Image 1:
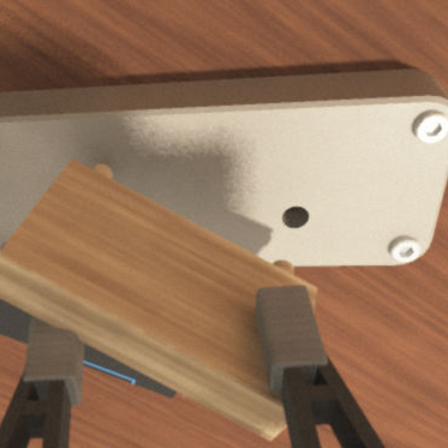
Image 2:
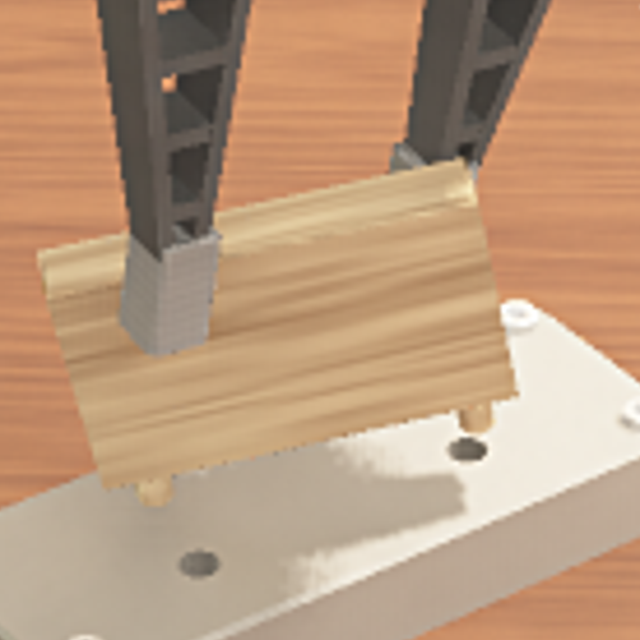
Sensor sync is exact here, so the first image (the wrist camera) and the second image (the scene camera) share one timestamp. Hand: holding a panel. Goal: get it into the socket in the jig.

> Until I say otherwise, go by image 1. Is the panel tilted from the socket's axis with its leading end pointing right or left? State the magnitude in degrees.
right, 11 degrees

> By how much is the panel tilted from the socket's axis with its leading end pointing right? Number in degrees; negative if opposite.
11

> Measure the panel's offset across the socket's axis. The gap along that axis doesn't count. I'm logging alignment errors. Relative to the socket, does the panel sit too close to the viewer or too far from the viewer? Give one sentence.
It sits too close to the viewer.

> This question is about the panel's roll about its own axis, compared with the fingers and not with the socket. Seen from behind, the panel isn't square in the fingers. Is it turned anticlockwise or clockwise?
clockwise

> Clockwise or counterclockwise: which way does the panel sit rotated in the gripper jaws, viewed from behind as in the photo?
Clockwise

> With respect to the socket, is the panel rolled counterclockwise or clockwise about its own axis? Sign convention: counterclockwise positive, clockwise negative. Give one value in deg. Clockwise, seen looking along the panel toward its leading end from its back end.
-28

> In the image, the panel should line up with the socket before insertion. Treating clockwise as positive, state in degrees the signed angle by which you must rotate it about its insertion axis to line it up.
-28°
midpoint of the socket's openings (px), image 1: [195, 219]
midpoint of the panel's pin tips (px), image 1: [192, 219]
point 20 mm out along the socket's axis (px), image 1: [192, 276]
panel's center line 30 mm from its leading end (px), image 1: [154, 312]
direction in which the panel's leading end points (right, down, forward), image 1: [0.32, -0.60, 0.73]
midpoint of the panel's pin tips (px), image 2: [318, 462]
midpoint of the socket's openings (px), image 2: [335, 506]
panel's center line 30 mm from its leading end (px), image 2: [272, 286]
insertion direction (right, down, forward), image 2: [-0.06, 0.75, 0.66]
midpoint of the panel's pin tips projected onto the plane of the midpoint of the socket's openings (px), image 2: [319, 494]
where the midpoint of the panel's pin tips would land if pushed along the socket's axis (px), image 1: [193, 206]
